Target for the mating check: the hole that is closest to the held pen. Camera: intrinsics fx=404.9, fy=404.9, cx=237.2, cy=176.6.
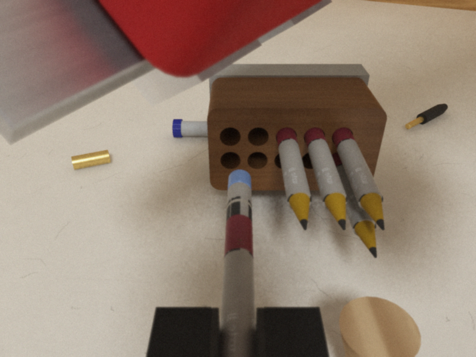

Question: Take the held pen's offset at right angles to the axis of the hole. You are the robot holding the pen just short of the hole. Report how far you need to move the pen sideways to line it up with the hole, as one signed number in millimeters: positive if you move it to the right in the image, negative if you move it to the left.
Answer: -4.1 mm
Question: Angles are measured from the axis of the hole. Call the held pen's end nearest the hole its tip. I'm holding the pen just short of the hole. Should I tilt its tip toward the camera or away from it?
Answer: Toward the camera.
